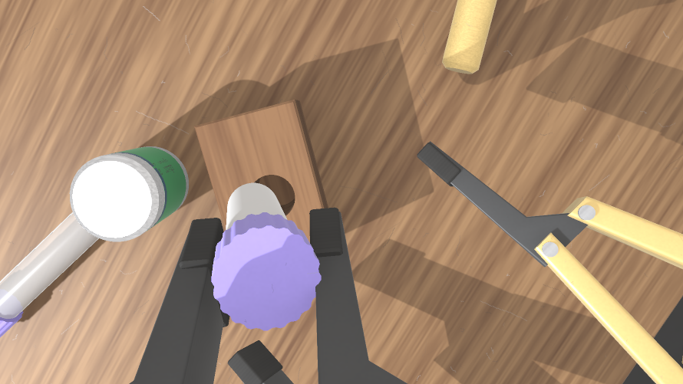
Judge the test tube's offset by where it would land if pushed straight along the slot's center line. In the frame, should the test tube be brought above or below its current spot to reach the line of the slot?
Below
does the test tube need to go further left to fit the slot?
no
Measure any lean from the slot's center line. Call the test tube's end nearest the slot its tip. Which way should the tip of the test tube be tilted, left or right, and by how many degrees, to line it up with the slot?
Right, 10 degrees
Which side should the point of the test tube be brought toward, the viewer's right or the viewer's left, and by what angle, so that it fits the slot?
The viewer's right, 10°
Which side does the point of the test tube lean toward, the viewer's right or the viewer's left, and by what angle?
The viewer's left, 10°
